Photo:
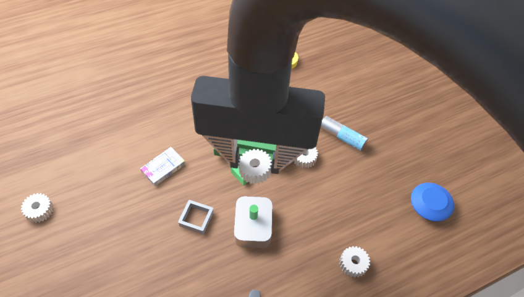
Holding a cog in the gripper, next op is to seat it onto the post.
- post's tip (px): (253, 208)
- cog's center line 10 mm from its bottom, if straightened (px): (255, 165)
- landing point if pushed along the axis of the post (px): (253, 207)

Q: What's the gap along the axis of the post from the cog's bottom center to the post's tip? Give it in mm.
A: Hard to tell from this far: roughly 47 to 107 mm. A closer look would settle it.
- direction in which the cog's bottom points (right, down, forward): [0.06, 0.57, 0.82]

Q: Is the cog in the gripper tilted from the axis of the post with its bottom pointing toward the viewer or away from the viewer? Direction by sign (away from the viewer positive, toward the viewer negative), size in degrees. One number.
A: -1
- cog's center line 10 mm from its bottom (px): (255, 165)
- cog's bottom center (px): (255, 170)

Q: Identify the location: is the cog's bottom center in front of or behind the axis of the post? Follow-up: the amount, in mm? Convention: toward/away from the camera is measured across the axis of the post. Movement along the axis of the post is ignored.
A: behind, 0.8 mm
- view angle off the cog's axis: 33 degrees
